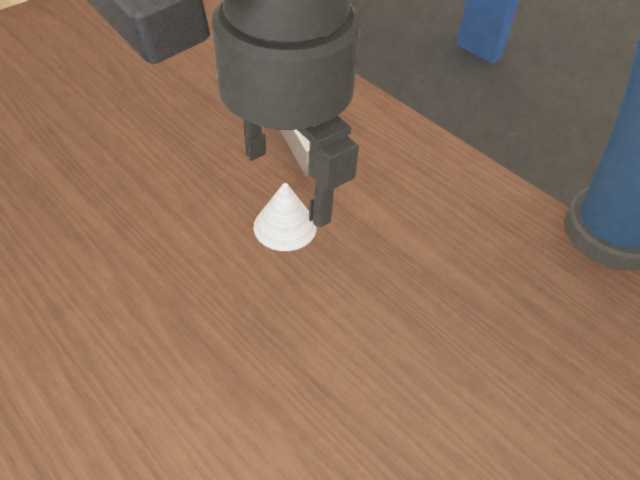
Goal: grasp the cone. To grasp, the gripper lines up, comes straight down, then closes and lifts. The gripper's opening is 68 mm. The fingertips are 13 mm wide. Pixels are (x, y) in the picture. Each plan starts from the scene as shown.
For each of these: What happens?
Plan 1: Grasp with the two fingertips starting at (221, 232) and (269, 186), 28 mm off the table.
The fingers miss it, and close on air.
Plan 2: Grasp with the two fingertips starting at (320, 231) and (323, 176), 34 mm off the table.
The fingers miss it, and close on air.
